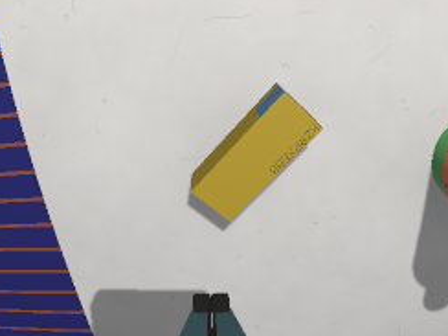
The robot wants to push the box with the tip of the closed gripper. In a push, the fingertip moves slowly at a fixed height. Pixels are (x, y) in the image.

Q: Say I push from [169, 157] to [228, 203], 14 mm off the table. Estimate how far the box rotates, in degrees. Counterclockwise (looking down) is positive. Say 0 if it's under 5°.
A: 37
